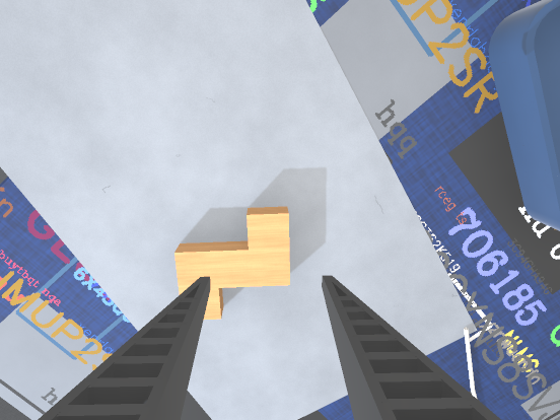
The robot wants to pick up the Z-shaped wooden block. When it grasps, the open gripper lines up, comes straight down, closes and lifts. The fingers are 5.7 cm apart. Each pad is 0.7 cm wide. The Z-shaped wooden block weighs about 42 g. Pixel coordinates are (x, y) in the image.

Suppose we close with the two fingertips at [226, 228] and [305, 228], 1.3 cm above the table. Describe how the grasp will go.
It's held firmly, and lifts cleanly.
